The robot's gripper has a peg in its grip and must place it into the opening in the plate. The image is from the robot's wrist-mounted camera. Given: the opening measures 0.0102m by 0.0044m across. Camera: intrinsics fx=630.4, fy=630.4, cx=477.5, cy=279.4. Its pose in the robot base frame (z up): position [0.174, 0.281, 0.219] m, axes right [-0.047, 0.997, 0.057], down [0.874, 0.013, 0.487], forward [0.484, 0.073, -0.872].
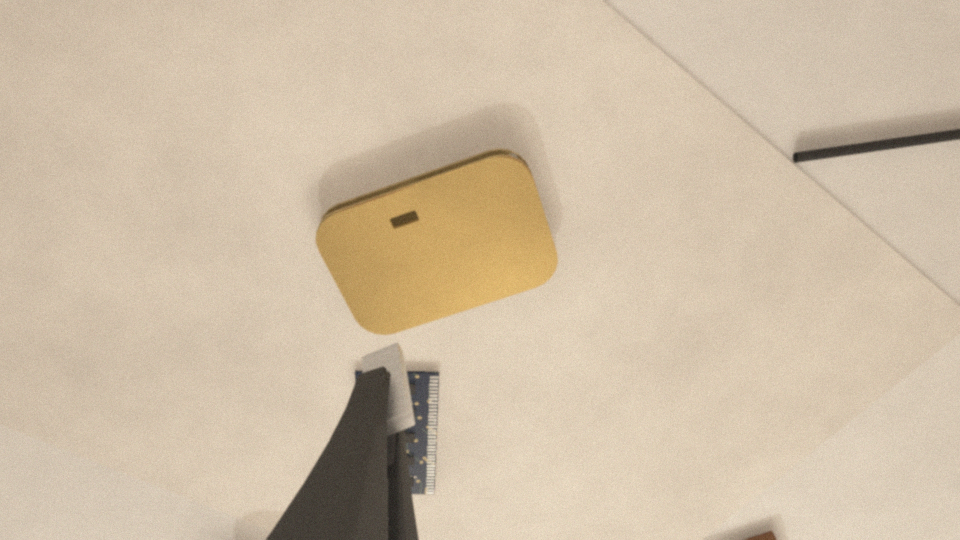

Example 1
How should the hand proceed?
Swing the peg's back end 7° left and 4° away from the camera, pivoting on its tip. Shift the peg 0.16 cm right and 0.08 cm toward the camera. Then guide it straight in.
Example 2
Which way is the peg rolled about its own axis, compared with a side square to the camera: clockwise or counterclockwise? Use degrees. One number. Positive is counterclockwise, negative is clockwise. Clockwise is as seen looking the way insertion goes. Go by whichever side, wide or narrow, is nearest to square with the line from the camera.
18
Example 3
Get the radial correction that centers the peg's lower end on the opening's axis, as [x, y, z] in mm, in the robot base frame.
[-0.6, 1.7, 0.0]
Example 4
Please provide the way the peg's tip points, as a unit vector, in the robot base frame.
[0.05, -0.13, -0.99]
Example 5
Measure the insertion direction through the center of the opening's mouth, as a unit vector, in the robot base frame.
[0.00, 0.00, -1.00]
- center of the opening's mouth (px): [404, 219]
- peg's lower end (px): [382, 355]
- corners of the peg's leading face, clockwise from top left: [360, 356], [397, 341], [404, 354], [367, 369]
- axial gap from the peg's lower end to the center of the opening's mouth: 8.22 cm
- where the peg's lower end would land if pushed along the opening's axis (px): [399, 221]
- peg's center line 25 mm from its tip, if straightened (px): [373, 425]
